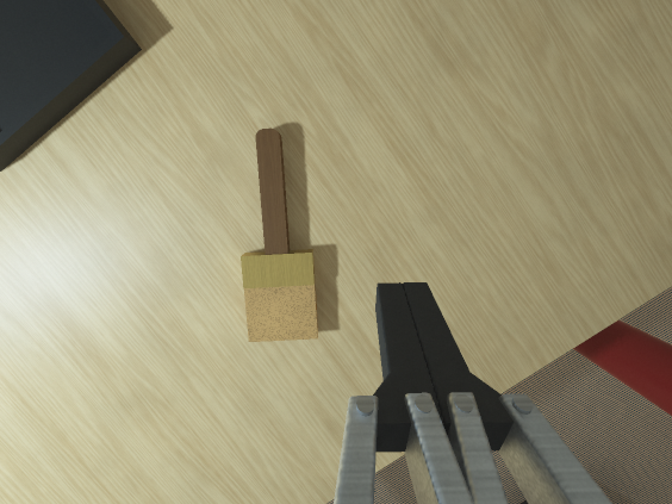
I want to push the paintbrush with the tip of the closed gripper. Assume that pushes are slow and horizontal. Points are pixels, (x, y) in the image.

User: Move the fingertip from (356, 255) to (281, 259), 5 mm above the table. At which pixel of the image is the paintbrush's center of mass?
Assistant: (278, 260)

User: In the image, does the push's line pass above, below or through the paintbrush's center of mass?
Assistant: Through it

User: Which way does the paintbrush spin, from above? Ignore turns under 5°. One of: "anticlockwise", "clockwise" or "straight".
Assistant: straight
